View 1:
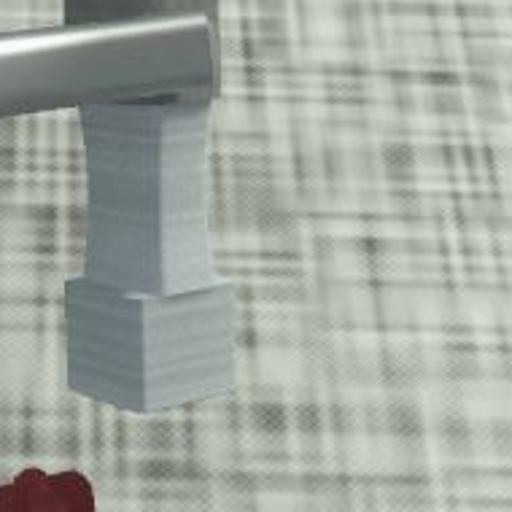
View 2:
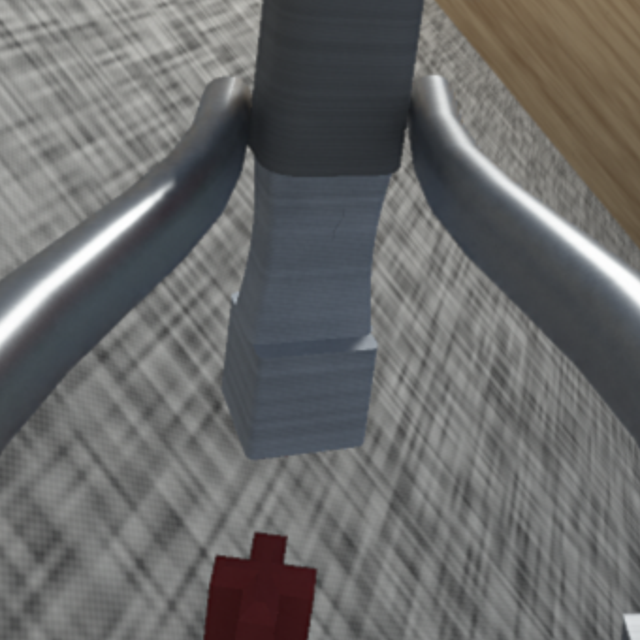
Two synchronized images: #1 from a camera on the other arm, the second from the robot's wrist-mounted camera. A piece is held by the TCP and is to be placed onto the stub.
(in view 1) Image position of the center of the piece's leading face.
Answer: (151, 390)
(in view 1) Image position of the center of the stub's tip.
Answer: (37, 479)
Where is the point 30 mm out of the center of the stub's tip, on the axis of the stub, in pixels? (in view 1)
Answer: (10, 305)
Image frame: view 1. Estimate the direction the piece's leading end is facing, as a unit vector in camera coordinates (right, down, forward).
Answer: [0.04, 0.98, 0.20]
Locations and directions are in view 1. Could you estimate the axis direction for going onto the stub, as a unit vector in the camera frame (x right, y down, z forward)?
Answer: [0.15, 0.96, 0.23]
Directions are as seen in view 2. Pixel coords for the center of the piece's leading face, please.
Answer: (290, 415)
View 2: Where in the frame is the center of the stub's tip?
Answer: (265, 566)
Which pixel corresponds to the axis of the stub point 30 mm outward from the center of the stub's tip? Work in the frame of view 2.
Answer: (285, 413)
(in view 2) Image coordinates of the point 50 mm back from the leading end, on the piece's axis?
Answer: (324, 146)
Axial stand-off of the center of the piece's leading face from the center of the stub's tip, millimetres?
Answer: 11.0 mm
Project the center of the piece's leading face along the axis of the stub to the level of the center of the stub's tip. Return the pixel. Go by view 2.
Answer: (284, 465)
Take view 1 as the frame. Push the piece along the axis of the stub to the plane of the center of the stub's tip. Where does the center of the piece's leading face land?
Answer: (160, 452)
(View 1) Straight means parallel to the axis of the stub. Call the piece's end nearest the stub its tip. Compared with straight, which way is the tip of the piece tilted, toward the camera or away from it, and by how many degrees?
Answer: Toward the camera, 2°
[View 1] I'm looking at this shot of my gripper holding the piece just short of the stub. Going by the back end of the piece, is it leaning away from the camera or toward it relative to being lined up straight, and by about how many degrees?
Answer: Away from the camera, 2°
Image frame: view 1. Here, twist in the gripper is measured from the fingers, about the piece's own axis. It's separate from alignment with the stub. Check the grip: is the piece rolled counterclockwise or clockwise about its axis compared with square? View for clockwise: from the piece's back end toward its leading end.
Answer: counterclockwise
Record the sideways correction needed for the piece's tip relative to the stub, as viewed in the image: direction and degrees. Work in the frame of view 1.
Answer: Right, 6°
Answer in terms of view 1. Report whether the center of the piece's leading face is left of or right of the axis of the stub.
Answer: right
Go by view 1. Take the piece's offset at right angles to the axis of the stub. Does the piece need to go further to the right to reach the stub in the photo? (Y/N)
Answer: N
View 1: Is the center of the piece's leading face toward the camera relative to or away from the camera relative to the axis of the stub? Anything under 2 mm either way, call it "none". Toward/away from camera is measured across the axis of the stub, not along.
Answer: away
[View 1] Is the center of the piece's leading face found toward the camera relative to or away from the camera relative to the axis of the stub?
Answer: away
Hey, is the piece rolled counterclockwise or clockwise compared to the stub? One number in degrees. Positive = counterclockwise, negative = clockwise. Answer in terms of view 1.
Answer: 22
